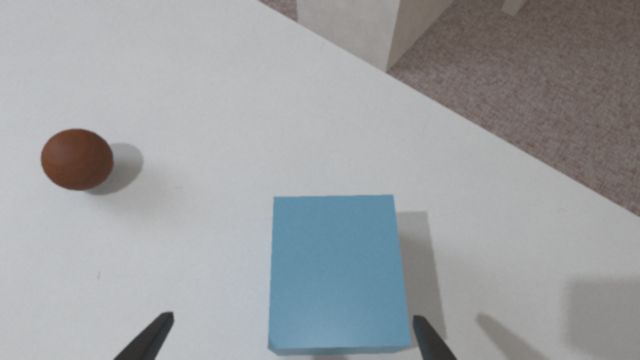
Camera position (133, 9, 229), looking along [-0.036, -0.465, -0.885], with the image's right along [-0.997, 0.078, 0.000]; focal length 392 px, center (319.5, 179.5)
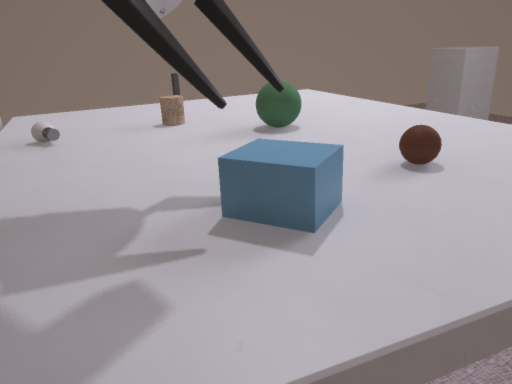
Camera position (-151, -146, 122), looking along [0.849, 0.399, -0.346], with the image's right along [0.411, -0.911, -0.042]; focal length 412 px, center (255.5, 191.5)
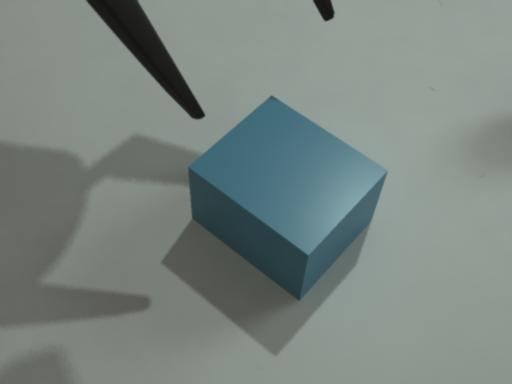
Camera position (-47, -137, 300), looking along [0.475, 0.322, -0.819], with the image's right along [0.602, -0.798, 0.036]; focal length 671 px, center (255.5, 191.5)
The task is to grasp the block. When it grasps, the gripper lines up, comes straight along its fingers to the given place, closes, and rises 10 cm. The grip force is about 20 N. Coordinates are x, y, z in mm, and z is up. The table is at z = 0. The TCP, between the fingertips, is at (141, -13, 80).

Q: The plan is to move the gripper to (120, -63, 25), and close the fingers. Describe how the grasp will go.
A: It's held firmly, and lifts cleanly.
